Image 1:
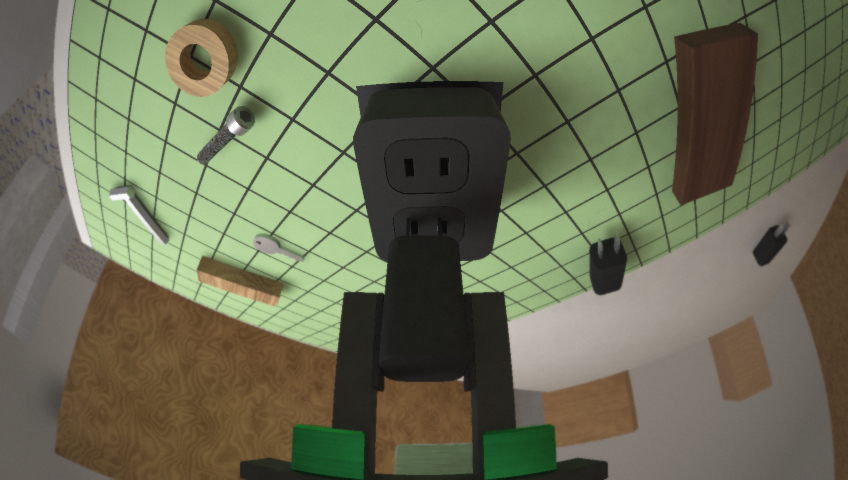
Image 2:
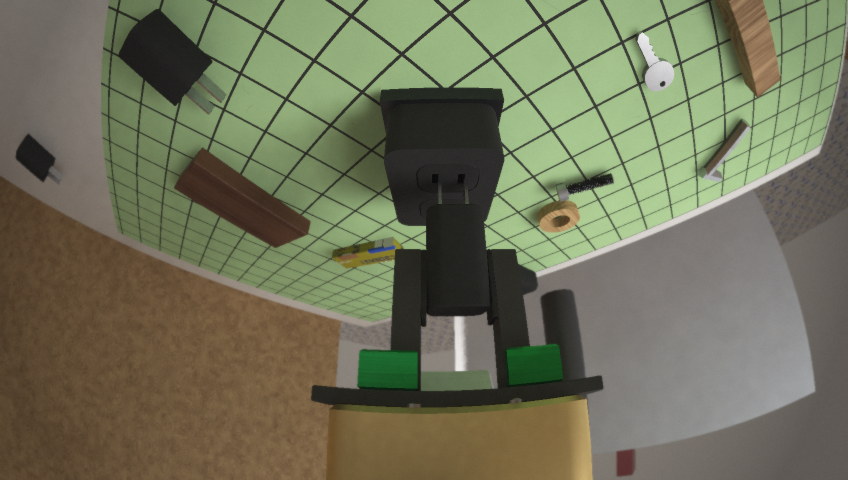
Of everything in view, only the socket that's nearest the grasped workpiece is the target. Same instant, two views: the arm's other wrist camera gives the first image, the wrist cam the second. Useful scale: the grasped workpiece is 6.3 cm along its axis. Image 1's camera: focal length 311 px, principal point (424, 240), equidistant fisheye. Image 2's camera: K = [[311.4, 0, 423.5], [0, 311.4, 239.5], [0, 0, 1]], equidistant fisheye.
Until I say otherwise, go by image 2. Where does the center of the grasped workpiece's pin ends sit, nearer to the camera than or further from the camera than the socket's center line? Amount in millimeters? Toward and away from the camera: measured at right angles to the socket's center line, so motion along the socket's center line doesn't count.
3.7 mm further

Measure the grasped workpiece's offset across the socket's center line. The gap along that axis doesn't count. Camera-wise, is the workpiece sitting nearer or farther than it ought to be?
farther

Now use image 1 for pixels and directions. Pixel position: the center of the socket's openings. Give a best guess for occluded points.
(429, 228)

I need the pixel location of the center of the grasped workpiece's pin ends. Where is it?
(424, 222)

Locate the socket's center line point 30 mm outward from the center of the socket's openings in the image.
(430, 286)

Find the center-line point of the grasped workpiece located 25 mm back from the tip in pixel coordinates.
(424, 270)

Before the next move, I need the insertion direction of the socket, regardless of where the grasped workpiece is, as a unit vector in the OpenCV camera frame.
[0.00, -0.73, 0.68]

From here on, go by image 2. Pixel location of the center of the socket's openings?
(447, 179)

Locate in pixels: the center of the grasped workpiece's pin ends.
(452, 183)

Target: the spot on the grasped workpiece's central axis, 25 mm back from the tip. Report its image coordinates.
(454, 228)

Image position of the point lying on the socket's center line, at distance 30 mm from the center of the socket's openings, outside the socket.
(450, 235)

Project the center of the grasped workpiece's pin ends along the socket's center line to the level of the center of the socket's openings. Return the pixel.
(452, 183)

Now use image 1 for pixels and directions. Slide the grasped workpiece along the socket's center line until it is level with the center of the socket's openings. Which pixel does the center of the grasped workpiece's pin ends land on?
(424, 222)

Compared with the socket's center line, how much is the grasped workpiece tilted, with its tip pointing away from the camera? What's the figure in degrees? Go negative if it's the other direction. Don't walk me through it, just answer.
0

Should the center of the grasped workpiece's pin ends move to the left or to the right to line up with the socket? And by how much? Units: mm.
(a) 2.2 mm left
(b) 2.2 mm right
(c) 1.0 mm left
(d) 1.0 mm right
b

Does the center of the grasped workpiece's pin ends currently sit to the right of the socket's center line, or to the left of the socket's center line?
left
